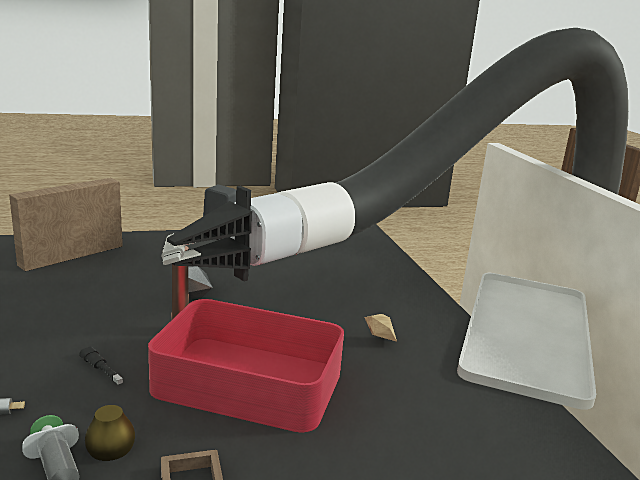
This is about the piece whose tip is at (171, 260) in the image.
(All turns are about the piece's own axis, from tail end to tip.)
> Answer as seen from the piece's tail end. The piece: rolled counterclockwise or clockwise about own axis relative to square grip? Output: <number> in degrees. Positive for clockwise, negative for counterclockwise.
18.7
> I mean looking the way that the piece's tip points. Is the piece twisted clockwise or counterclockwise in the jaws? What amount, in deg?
Clockwise, 18.7 deg
